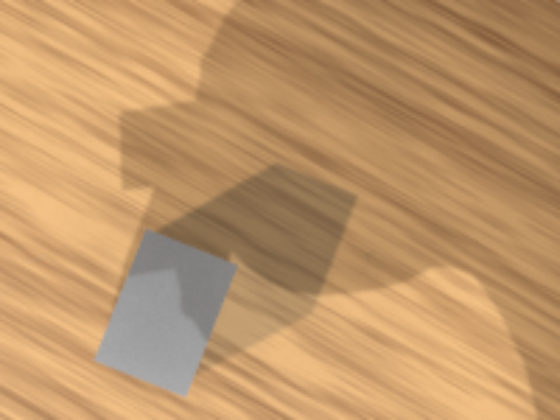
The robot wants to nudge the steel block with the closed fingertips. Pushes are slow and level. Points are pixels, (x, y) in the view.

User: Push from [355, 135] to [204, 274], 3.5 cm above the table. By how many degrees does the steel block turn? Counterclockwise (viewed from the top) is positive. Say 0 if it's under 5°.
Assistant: 0
